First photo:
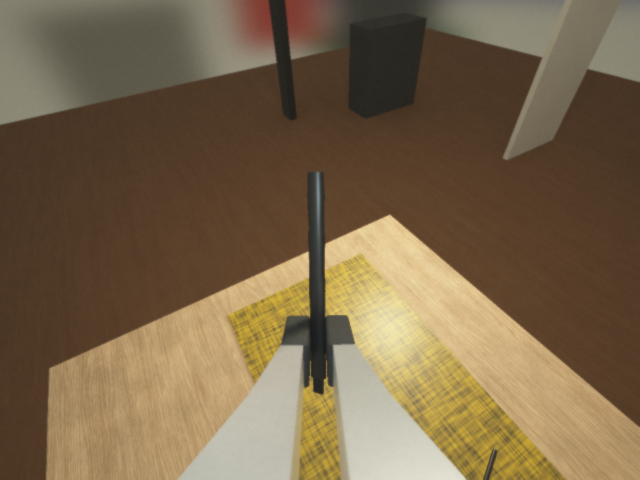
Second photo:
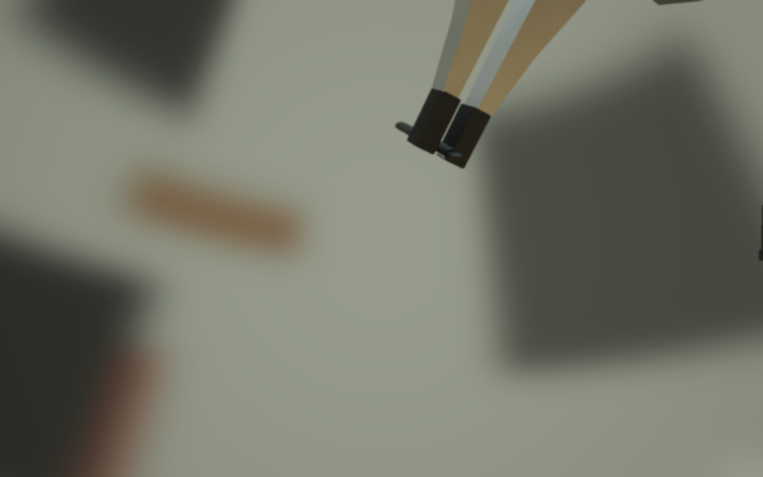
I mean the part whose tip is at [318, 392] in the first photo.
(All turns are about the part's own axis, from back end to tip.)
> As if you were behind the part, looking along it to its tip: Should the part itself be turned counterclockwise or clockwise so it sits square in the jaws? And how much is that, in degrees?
counterclockwise, 30°
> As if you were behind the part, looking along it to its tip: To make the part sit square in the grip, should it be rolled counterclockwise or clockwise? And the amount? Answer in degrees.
counterclockwise, 30°
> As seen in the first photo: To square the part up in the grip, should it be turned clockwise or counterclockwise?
counterclockwise
